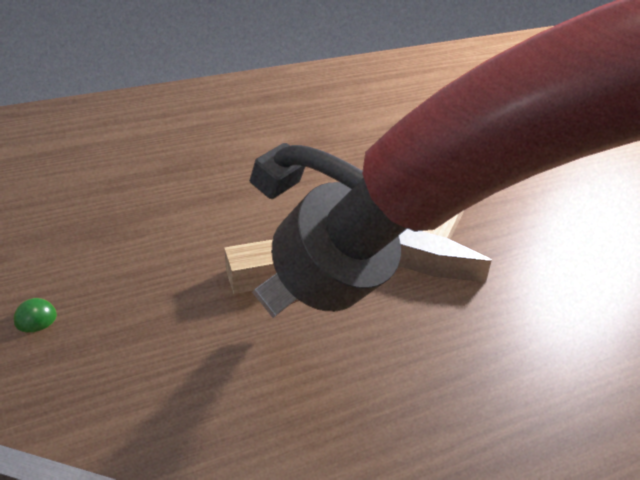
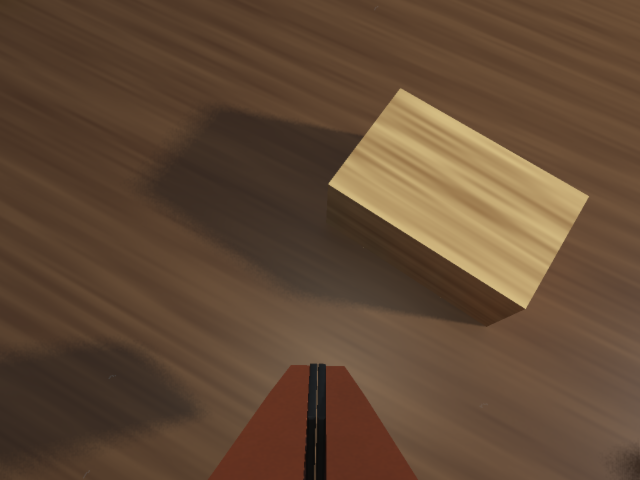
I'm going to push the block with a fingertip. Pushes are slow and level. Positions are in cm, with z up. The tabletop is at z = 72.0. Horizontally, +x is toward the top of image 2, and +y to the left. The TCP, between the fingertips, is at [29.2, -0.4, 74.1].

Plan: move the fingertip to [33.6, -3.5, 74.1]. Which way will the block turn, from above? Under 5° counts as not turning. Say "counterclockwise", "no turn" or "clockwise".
no turn
